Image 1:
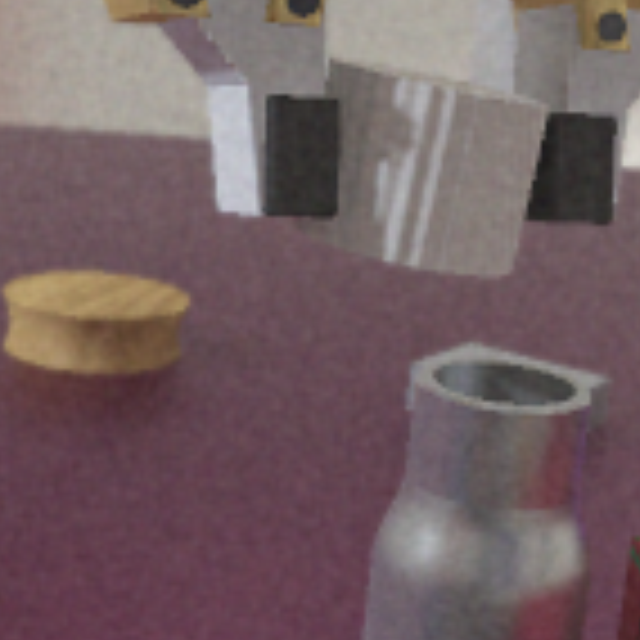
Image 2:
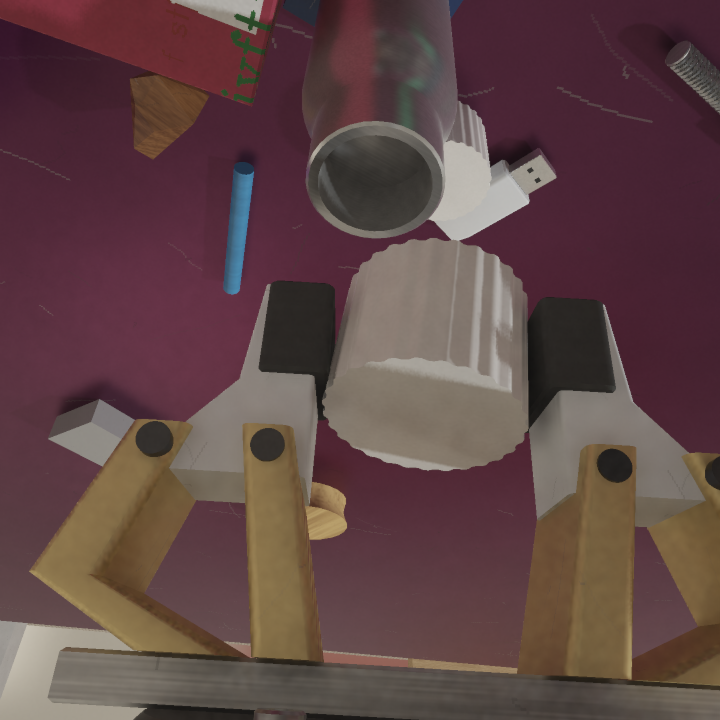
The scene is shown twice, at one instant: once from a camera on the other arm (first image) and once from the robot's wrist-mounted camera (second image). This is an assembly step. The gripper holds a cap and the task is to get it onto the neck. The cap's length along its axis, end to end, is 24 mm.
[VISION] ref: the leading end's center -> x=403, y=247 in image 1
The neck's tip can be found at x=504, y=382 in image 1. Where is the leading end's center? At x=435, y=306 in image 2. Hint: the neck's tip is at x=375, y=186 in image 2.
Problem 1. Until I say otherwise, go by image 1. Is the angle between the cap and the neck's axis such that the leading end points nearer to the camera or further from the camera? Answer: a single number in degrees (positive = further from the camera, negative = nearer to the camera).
-3

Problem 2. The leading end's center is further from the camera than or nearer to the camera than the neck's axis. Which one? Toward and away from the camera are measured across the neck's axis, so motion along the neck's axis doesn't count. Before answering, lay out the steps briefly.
Image 1: leading end at x=403, y=247, neck at x=504, y=382
Image 2: leading end at x=435, y=306, neck at x=375, y=186
Let g be the gap along the axis, d the offset away from image 1's camera, and s the offset to the right in image 1
s ≈ -16.2 mm
In image 1 it looks 17.1 mm out along the axis: 0.96 g + 0.28 d + 0.01 s = 17.1
In image 2 it looks 19.7 mm out along the axis: 0.6 g + 0.71 d - 0.37 s = 19.7
Solving: g = 16.4 mm, d = 5.5 mm
=> Further
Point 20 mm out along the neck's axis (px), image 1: x=521, y=243
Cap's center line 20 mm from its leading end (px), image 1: x=434, y=108
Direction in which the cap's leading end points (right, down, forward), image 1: [-0.22, 0.97, 0.14]
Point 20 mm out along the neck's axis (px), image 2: x=371, y=266
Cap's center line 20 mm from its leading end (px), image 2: x=424, y=400
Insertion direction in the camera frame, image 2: [0.05, -0.80, 0.60]
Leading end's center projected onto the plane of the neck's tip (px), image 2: x=433, y=243
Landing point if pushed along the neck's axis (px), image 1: x=391, y=359

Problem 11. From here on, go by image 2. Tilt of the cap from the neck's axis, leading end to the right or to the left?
Right

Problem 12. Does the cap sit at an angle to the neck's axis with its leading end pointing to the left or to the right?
Right
